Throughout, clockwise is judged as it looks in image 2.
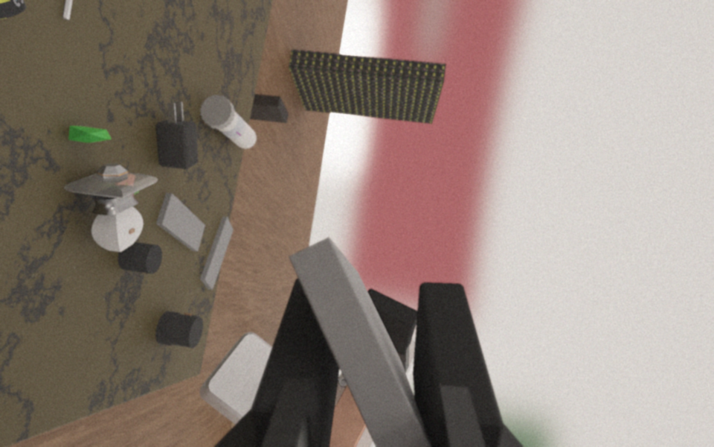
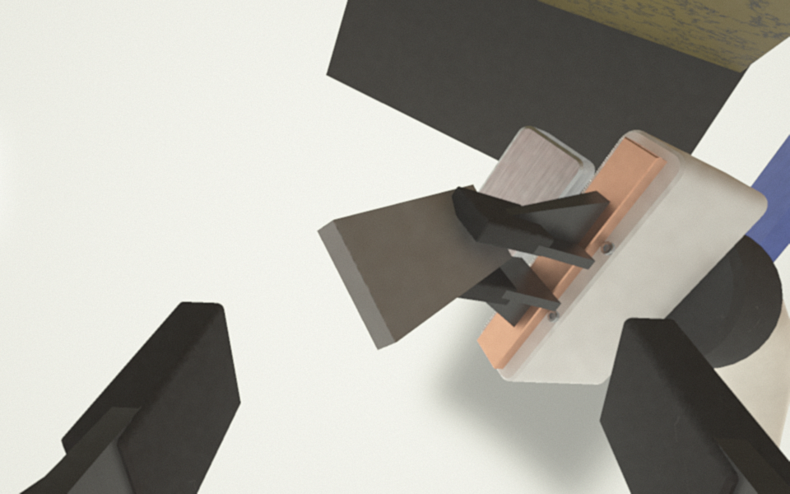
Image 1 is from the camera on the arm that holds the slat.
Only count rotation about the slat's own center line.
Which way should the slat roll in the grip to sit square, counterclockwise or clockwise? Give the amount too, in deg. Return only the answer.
28 degrees counterclockwise
